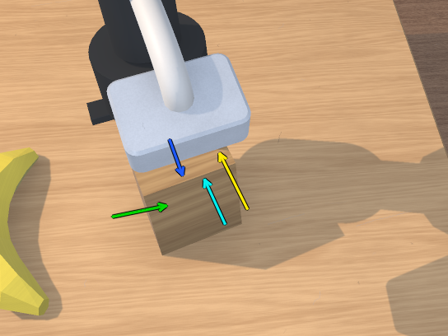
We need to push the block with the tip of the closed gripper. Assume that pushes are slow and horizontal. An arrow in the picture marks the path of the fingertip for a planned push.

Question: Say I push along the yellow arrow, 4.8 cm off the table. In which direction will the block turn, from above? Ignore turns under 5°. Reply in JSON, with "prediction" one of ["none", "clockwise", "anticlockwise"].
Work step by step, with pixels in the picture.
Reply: The push goes from (247, 208) to (219, 153).
In the picture, it goes mostly up.
The center of mass is at (184, 182). Projected to the push's height, it's at (181, 169).
The push's line passes right of the center of mass.
Pushing up, right of the center of mass, turns it counterclockwise.
Answer: {"prediction": "anticlockwise"}
